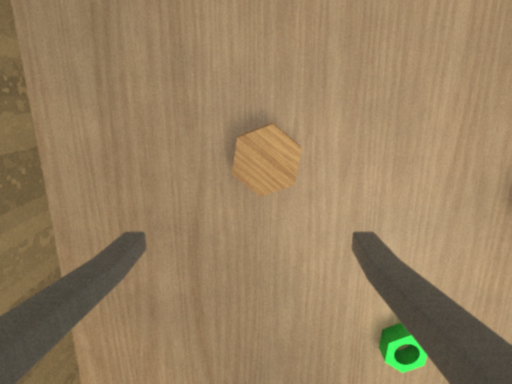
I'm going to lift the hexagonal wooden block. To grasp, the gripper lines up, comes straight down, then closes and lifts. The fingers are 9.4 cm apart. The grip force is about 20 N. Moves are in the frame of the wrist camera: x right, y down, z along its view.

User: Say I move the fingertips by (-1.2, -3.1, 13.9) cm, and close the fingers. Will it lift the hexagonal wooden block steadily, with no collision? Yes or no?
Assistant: No

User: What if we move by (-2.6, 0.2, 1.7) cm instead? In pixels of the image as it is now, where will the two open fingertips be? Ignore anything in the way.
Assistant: (106, 239) and (290, 239)

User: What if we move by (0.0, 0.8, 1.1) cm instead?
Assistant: (153, 254) and (345, 255)
